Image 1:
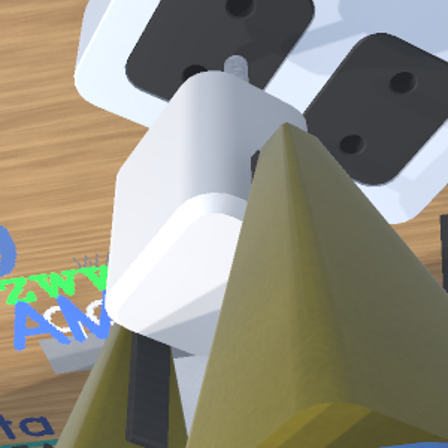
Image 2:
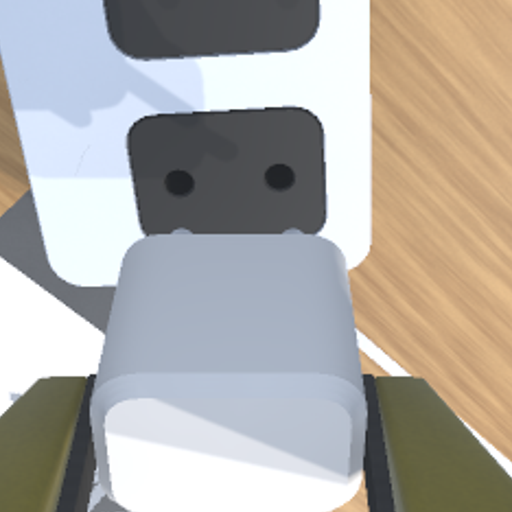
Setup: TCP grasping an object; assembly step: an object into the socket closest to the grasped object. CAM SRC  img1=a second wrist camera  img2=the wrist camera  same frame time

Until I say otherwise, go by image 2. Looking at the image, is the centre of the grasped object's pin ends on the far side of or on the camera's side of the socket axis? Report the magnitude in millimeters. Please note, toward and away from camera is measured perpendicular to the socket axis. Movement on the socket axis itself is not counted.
Far side, 1.0 mm
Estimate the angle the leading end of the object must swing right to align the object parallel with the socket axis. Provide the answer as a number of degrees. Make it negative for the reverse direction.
0.0
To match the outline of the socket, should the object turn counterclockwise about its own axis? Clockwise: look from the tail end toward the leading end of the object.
Yes
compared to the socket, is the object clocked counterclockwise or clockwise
clockwise
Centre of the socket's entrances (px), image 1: (217, 42)
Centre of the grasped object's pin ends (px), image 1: (208, 99)
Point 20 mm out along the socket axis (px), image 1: (219, 101)
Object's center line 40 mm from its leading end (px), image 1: (210, 246)
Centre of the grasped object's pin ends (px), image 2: (237, 237)
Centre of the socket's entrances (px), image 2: (228, 180)
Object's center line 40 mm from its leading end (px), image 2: (231, 403)
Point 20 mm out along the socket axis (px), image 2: (225, 240)
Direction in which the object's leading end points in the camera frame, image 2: [0.00, -0.52, 0.86]
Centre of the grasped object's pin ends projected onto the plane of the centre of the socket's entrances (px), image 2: (239, 185)
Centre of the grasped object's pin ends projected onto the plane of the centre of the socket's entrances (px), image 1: (208, 47)
